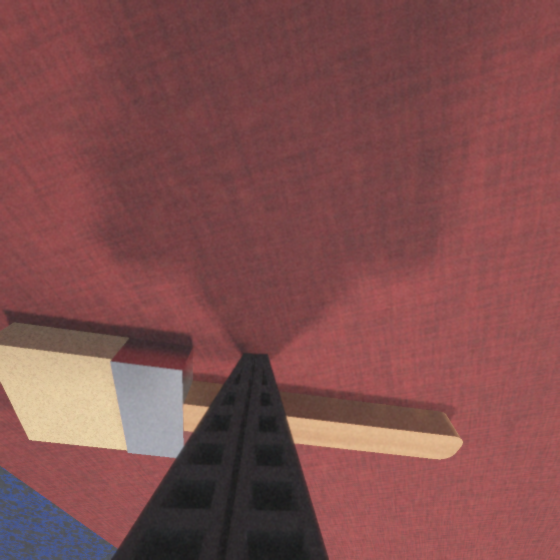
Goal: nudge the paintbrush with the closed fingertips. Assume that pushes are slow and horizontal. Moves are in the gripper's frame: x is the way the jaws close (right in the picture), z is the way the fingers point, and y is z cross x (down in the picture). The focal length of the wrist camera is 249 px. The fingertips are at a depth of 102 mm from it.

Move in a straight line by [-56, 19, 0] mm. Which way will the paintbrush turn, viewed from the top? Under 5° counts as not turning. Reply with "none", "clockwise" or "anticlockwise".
anticlockwise

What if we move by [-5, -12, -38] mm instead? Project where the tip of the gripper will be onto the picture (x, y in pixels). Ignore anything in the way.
[219, 439]
